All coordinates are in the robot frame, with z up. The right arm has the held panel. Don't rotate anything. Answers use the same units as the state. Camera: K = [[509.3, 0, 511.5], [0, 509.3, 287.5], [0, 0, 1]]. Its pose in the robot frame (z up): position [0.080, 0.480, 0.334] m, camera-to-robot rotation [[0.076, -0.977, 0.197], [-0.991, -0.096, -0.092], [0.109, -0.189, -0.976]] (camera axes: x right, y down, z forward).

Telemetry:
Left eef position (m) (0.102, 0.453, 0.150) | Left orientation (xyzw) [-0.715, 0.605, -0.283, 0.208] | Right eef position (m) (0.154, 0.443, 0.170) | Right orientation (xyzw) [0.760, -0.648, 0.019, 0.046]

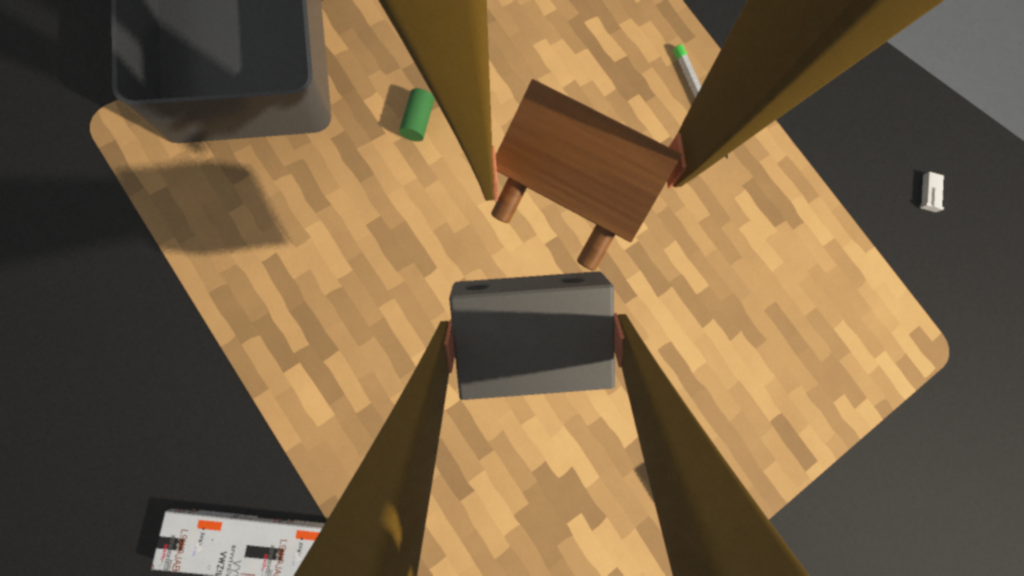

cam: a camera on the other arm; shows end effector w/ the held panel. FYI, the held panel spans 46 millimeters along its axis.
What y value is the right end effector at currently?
0.443
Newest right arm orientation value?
[0.760, -0.648, 0.019, 0.046]
